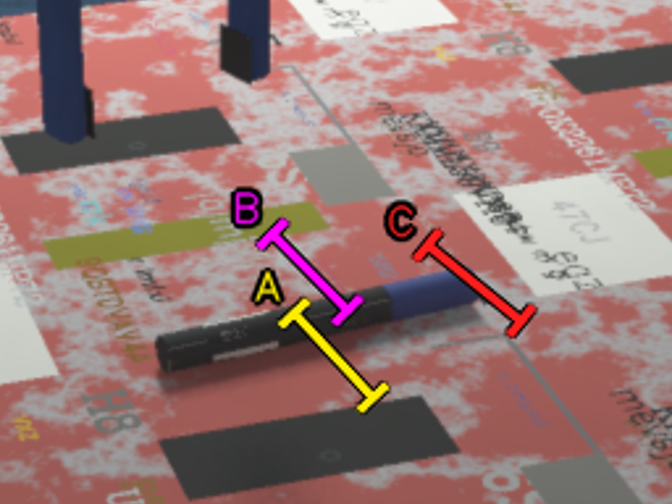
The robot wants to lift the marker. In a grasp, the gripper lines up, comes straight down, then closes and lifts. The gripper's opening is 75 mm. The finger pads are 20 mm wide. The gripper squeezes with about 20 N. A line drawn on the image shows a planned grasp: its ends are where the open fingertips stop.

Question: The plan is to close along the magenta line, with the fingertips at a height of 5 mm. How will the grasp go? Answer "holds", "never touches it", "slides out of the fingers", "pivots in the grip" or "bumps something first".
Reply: bumps something first
